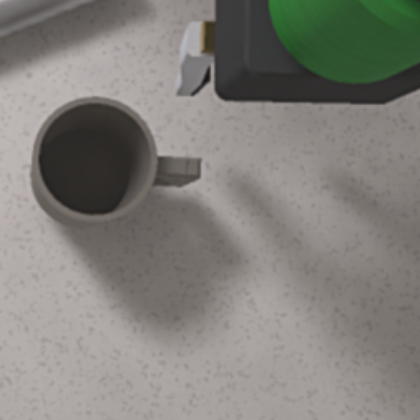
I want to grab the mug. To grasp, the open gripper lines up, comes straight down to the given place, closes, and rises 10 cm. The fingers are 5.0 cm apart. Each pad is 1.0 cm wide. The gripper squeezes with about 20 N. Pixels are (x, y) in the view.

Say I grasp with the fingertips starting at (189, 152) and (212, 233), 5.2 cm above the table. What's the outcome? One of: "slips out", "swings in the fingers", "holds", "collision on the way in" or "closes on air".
slips out
